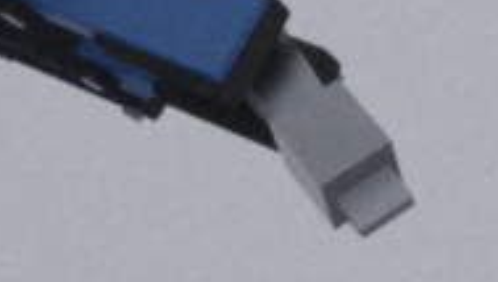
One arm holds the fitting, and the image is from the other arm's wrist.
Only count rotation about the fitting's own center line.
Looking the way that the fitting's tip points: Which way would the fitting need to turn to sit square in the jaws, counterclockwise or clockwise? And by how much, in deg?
16 degrees clockwise

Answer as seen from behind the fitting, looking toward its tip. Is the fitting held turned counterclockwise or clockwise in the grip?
Counterclockwise
